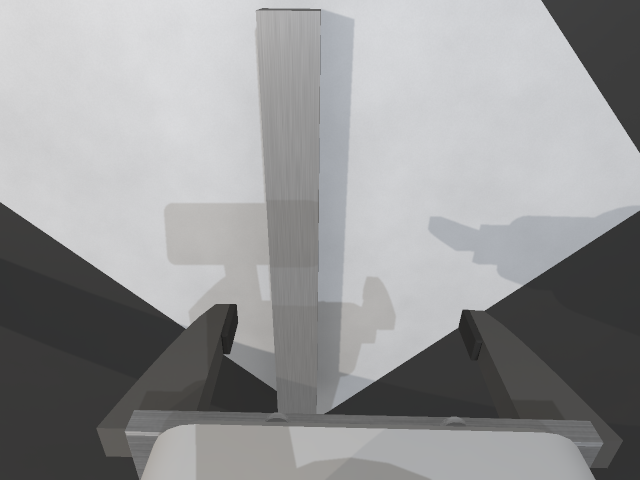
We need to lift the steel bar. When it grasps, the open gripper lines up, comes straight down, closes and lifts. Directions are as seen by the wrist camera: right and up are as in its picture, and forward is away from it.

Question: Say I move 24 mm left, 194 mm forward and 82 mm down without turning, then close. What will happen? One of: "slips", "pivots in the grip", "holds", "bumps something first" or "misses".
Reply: pivots in the grip
